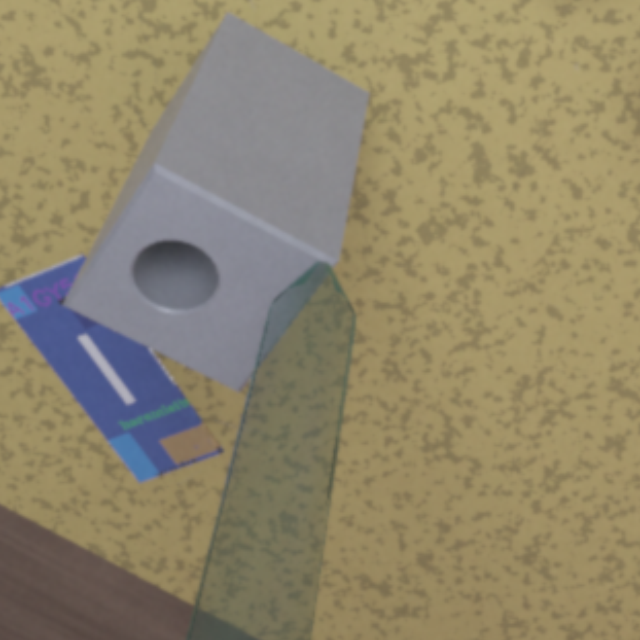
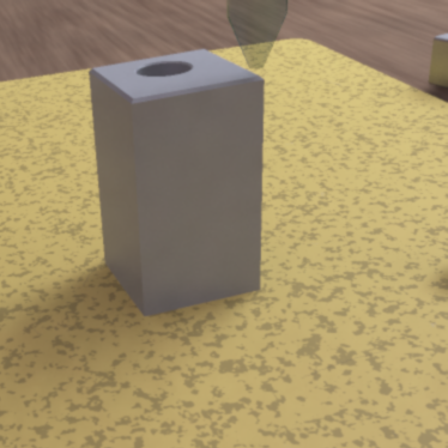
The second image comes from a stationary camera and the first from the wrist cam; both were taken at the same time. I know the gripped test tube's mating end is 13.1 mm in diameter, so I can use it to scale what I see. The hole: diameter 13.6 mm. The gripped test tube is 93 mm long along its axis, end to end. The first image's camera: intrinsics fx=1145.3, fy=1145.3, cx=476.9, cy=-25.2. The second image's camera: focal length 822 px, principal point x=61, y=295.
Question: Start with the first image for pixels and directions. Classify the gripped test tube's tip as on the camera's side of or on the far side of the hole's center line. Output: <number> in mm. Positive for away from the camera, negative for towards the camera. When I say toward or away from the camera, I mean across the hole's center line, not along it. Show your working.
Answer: The first image: tip at x=322, y=269, hole at x=174, y=277
The second image: tip at x=256, y=67, hole at x=163, y=68
Let g be the gap along the axis, d the offset away from the first image's camera, and s the offset to the right in the first image
s ≈ 21.8 mm
In the first image it looks -7.9 mm out along the axis: 0.64 g + 0.76 d - 0.07 s = -7.9
In the second image it looks -1.2 mm out along the axis: 0.97 g - 0.15 d - 0.2 s = -1.2
Solving: g = 1.7 mm, d = -9.8 mm
Final answer: -9.8
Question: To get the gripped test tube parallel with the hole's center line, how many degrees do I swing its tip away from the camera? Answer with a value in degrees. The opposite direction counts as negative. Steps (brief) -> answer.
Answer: If it were straight, the gripped test tube would be seen about 38° from end-on
It's seen about 38° from end-on
Its back end leans 38 - 38 = 0°
Final answer: 0
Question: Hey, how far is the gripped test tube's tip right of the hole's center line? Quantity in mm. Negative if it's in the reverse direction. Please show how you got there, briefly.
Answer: Tip at x=322, y=269, hole at x=174, y=277
Gap along the axis ≈ 1.8 mm
Pushed straight in, it lands at x=323, y=262
Its miss has a component of 138.5 px right
Scale that way ≈ 6.36 px/mm
Offset = 138.5 / 6.36 = 21.8 mm
Final answer: 21.8
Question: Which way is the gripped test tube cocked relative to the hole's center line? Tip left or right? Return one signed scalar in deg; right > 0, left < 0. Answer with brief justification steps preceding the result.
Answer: Tip at x=322, y=269
50 mm back along its center line: x=268, y=541
If it were straight, that would be at x=267, y=538
The difference has a component of 1.5 px right
At about 8.59 px/mm, that's 1.5 / 8.59 = 0.2 mm
Its back end leans asin(0.2 / 50) = 0° that way
Final answer: 0
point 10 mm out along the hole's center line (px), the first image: x=158, y=319
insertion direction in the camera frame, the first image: [0.00, -0.39, 0.92]
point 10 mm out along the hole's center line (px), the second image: x=162, y=26
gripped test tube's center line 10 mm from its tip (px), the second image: x=256, y=22
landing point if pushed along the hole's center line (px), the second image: x=256, y=74
